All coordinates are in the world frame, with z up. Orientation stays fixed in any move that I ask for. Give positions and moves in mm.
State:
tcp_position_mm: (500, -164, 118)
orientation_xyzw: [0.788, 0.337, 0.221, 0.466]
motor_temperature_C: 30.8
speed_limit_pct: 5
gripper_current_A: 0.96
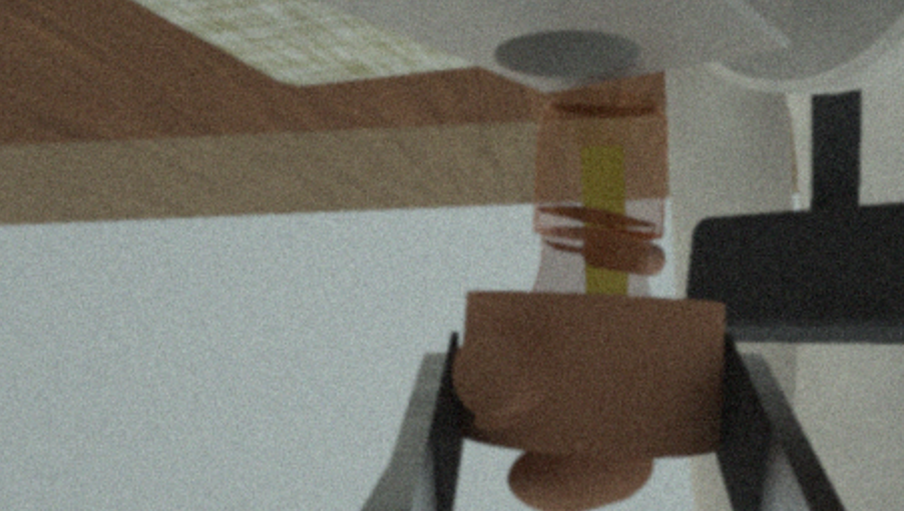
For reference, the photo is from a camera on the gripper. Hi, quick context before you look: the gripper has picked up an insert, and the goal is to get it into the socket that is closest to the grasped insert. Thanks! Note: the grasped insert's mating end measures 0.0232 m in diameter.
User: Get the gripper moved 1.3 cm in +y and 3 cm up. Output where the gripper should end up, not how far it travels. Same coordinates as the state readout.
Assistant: (500, -151, 148)
